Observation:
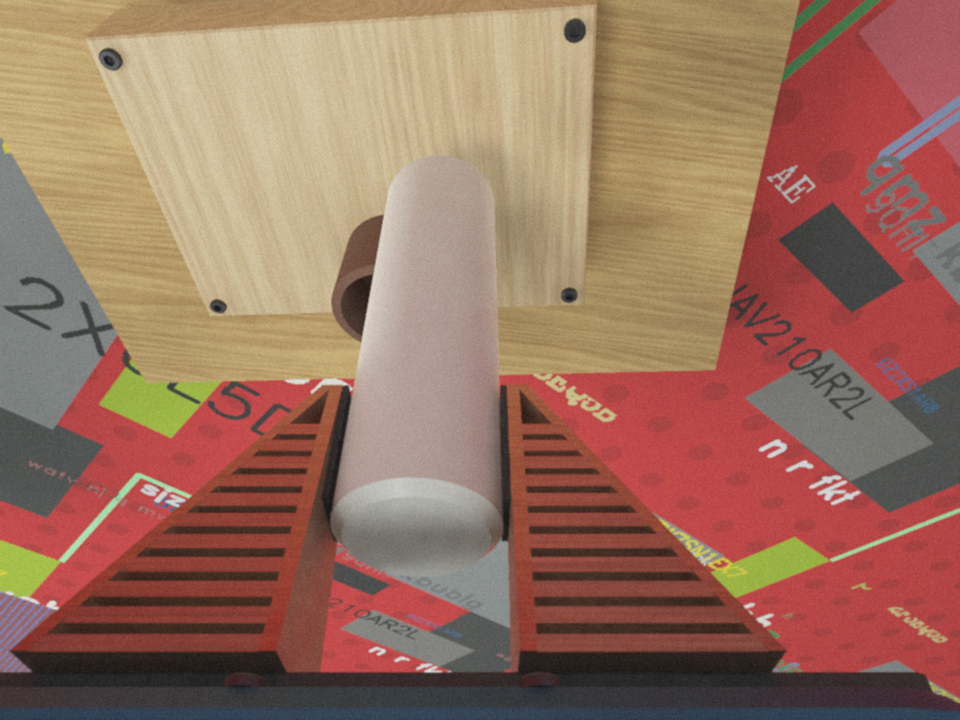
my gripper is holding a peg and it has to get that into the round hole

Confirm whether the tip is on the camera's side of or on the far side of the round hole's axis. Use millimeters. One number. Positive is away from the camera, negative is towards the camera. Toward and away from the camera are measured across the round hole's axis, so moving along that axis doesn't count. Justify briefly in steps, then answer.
Tip at [441, 200], round hole at [386, 310]
Gap along the axis ≈ 1.9 mm
Pushed straight in, it lands at [442, 196]
Its miss has a component of 122.2 px towards the camera
Scale that way ≈ 2.83 px/mm
Offset = 122.2 / 2.83 = 43.2 mm
=> -43.2
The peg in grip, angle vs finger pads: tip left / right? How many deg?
0°
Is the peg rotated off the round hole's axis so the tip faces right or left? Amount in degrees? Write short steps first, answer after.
Tip at [441, 200]
50 mm back along its center line: [432, 327]
If it were straight, that would be at [422, 327]
The difference has a component of 9.1 px right
At about 4.75 px/mm, that's 9.1 / 4.75 = 1.9 mm
Its back end leans asin(1.9 / 50) = 2° that way, so its tip points left
=> left, 2°
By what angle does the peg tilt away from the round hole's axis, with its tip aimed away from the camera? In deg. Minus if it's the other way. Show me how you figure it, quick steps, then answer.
Tip at [441, 200]
50 mm back along its center line: [432, 327]
If it were straight, that would be at [422, 327]
The difference has a component of 1.6 px towards the camera
At about 3.51 px/mm, that's 1.6 / 3.51 = 0.5 mm
Its back end leans asin(0.5 / 50) = 1° that way, so its tip points away from the camera
=> 1
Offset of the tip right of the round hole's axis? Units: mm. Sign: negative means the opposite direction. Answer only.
9.5
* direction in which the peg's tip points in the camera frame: [0.00, -0.70, 0.71]
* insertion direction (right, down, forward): [0.04, -0.70, 0.71]
